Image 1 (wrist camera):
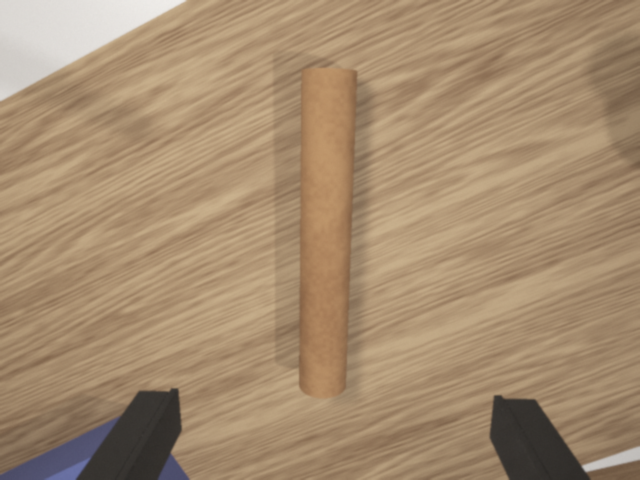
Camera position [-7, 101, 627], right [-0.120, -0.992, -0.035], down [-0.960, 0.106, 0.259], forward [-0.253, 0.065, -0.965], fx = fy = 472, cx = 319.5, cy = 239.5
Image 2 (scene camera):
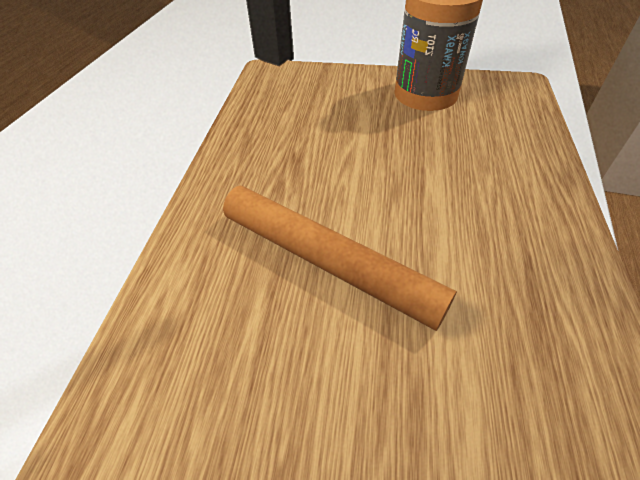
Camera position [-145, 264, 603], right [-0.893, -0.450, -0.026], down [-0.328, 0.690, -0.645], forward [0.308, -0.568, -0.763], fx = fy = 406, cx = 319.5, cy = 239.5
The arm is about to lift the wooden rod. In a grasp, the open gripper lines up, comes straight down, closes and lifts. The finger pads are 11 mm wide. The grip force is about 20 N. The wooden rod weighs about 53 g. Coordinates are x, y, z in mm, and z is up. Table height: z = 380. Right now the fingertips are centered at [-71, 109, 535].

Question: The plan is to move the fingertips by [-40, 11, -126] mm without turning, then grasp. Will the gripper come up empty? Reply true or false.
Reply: true

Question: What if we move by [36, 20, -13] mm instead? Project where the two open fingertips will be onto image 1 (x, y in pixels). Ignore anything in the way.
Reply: [85, 249] and [379, 252]

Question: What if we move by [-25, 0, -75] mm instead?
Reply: [254, 349] and [431, 352]
